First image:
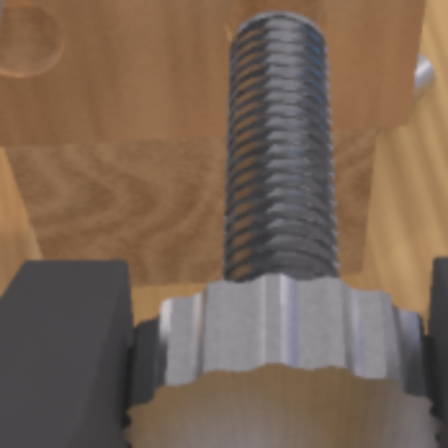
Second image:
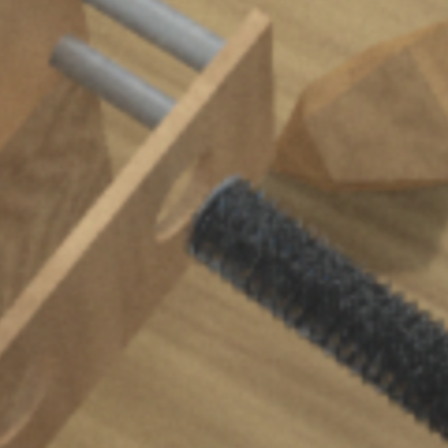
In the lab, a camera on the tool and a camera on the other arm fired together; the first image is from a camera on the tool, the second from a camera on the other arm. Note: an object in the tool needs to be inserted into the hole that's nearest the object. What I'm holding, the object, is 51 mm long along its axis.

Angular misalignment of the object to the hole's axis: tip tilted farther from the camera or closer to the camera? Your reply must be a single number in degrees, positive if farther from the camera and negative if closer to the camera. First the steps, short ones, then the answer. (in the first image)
If it were straight, the object would be seen about 41° from end-on
It's seen about 42° from end-on
Its rear end leans 42 - 41 = 1° farther from the camera, so its tip points closer to the camera
Answer: -1
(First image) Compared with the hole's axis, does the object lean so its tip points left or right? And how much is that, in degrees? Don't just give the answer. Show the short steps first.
Tip at (278, 45)
50 mm back along its center line: (282, 428)
If it were straight, that would be at (313, 421)
The difference has a component of 31.4 px left
At about 11.2 px/mm, that's 31.4 / 11.2 = 2.8 mm
Its rear end leans asin(2.8 / 50) = 3° that way, so its tip points right
Answer: right, 3 degrees
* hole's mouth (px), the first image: (276, 25)
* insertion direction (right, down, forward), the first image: [-0.06, -0.80, 0.60]
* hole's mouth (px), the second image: (185, 196)
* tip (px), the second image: (210, 212)
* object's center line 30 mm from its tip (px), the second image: (411, 358)
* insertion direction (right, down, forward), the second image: [-0.82, -0.53, 0.23]
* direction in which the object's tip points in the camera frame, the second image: [-0.78, -0.58, 0.22]
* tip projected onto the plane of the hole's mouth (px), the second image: (185, 196)
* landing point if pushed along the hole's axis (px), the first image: (276, 25)
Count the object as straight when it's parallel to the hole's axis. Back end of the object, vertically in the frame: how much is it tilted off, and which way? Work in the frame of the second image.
3°, down
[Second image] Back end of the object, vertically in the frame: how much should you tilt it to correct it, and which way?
3°, up
